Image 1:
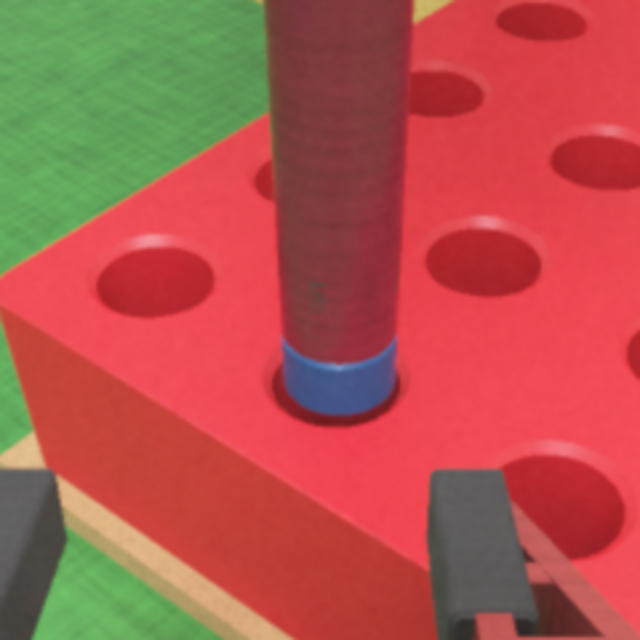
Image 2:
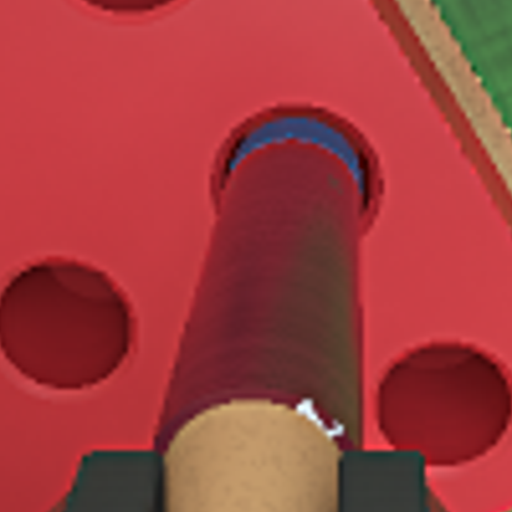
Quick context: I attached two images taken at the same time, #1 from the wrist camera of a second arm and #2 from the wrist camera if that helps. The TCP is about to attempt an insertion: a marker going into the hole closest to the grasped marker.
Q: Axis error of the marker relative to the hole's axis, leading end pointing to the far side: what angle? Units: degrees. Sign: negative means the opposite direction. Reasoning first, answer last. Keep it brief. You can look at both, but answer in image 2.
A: Leading end at (295, 178)
50 mm back along its center line: (274, 333)
If it were straight, that would be at (273, 332)
The difference has a component of 1.0 px to the far side
At about 9.01 px/mm, that's 1.0 / 9.01 = 0.1 mm
Its back end leans asin(0.1 / 50) = 0° that way
Answer: 0
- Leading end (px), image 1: (339, 380)
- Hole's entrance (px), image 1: (336, 376)
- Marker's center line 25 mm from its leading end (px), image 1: (339, 246)
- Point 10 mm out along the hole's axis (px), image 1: (336, 326)
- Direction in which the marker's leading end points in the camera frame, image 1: [0.00, 0.62, 0.78]
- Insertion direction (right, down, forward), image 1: [0.00, 0.62, 0.78]
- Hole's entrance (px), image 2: (296, 187)
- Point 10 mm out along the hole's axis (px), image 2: (293, 211)
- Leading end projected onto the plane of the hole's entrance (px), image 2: (295, 177)
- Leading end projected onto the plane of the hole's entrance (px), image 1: (339, 381)
